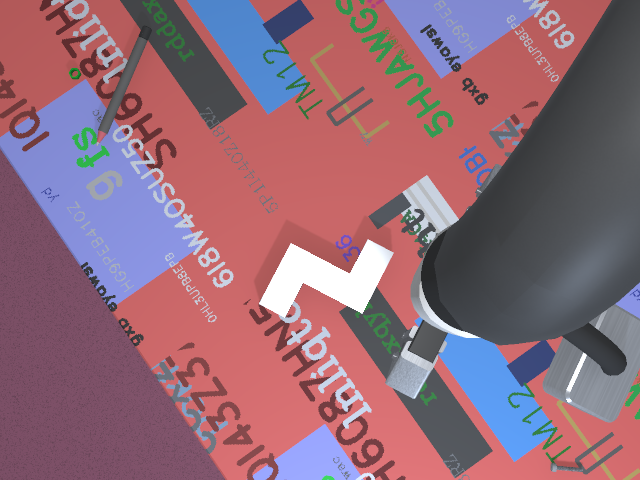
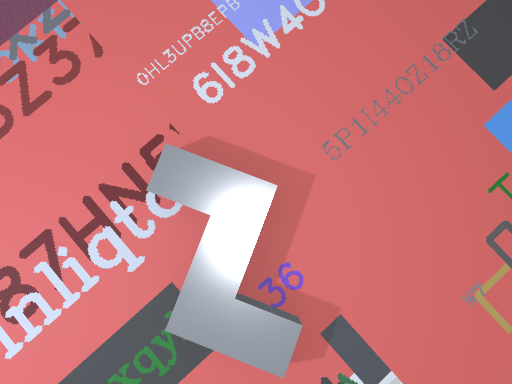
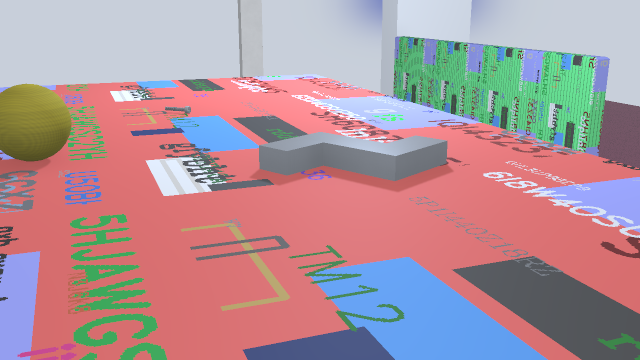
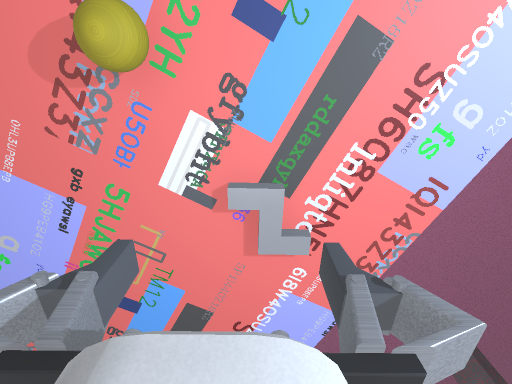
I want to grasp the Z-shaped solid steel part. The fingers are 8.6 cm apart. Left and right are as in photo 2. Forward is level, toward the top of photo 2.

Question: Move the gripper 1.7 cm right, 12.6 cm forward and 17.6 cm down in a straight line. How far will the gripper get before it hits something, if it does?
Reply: About 20.2 cm
